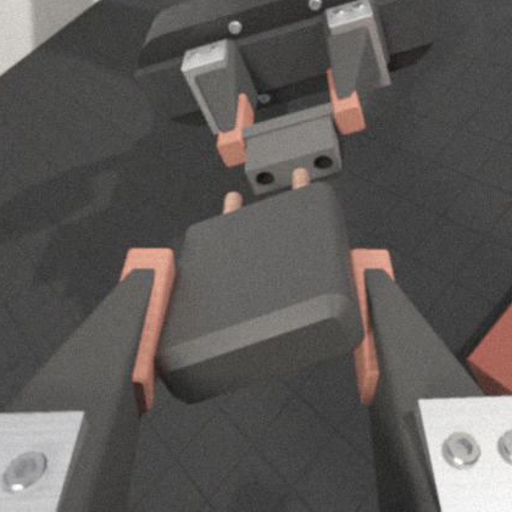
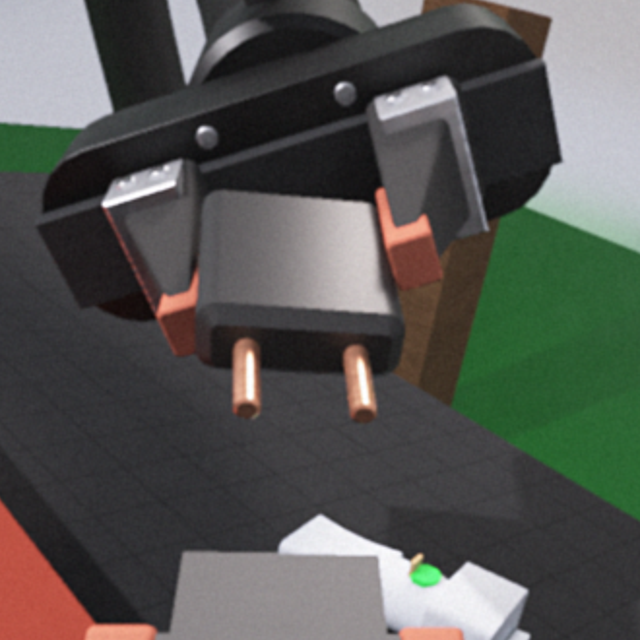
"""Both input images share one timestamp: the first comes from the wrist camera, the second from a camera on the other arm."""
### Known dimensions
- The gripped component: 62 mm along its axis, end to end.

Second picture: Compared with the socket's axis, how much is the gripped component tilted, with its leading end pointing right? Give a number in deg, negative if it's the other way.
3

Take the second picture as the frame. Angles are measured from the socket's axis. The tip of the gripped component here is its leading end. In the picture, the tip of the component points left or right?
right

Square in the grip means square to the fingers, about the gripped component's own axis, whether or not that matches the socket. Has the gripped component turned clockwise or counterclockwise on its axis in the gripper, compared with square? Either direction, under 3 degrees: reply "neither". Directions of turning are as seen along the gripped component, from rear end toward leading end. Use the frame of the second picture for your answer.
counterclockwise

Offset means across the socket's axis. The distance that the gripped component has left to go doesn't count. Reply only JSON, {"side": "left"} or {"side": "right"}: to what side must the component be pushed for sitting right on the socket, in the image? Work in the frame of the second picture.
{"side": "left"}

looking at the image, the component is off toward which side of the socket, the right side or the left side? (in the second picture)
the right side

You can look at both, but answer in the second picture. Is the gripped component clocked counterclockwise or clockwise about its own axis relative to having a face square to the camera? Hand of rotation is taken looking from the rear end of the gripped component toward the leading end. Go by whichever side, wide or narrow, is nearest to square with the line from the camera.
counterclockwise

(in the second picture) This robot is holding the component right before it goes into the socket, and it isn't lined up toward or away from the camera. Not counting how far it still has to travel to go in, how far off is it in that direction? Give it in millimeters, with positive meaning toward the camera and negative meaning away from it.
+15 mm

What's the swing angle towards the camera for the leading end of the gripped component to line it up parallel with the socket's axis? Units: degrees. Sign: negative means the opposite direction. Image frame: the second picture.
9

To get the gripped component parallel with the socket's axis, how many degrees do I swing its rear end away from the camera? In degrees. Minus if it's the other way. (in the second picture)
9

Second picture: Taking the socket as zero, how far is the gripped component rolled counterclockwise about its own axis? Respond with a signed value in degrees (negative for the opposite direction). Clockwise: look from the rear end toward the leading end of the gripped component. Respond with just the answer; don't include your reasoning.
3
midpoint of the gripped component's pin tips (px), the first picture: (267, 186)
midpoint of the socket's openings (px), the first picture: (294, 171)
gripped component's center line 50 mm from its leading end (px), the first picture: (261, 314)
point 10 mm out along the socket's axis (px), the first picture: (294, 191)
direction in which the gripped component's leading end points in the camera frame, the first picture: [-0.11, -0.45, 0.89]
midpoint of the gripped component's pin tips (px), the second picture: (306, 413)
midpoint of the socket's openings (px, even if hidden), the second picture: (281, 578)
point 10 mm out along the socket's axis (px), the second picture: (283, 536)
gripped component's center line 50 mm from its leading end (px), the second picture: (294, 251)
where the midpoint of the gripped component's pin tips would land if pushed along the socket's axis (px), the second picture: (306, 500)
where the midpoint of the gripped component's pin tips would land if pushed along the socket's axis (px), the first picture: (268, 137)
